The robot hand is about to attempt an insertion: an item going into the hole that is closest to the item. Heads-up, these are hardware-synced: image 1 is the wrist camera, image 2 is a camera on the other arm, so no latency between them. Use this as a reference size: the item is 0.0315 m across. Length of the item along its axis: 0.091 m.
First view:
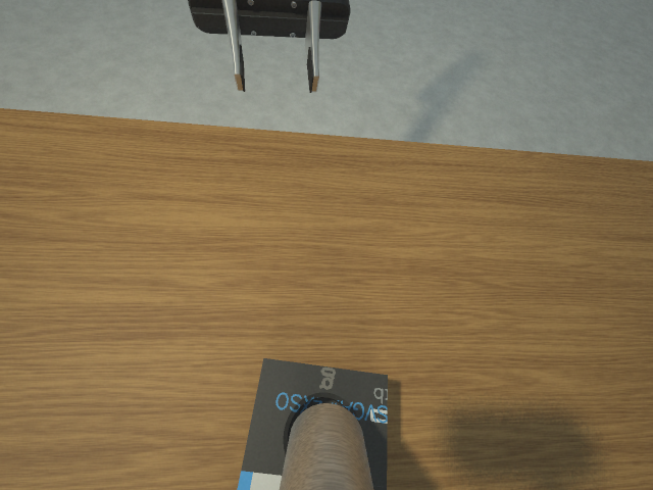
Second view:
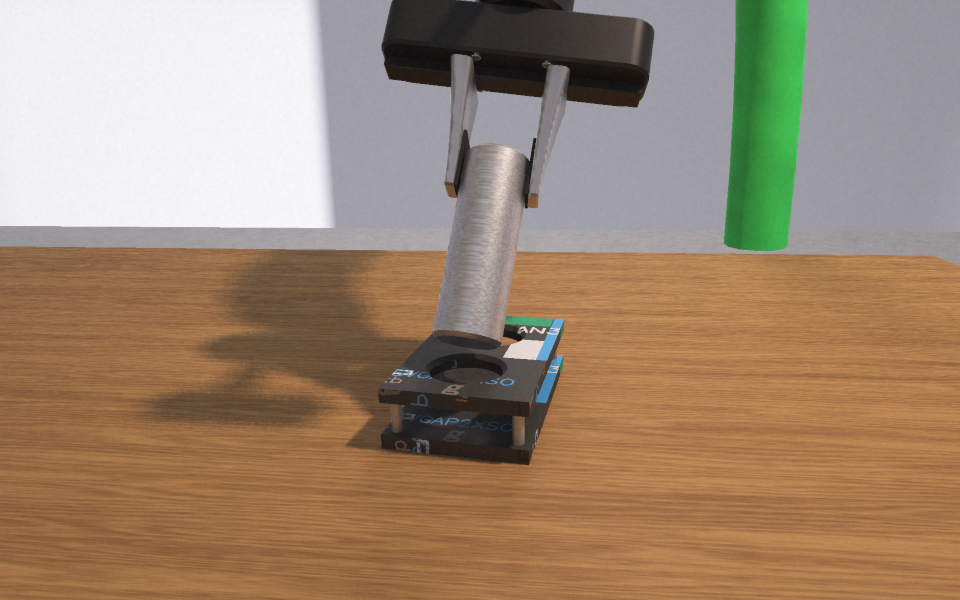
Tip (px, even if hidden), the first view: [326, 437]
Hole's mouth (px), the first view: [323, 436]
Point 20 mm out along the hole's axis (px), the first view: [329, 438]
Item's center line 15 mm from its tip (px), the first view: [326, 461]
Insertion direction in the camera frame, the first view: [-0.12, 0.49, 0.86]
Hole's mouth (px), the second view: [466, 367]
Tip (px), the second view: [466, 342]
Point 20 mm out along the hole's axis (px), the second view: [465, 325]
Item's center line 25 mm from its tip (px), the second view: [475, 289]
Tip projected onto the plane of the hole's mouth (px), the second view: [466, 367]
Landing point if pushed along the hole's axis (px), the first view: [323, 436]
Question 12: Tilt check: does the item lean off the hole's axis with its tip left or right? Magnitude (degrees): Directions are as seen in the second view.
11 degrees left
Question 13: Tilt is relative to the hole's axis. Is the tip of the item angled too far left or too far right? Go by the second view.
Too far left
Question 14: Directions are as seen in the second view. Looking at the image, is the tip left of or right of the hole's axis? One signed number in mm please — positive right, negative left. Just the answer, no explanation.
0.1
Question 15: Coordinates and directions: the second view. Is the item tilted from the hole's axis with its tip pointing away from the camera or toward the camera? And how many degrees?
29 degrees toward
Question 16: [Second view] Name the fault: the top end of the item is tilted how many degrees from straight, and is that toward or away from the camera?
29 degrees away from the camera
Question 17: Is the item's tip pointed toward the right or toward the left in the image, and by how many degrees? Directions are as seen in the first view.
Toward the right, 6°
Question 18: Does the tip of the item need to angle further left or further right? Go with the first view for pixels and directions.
Further left
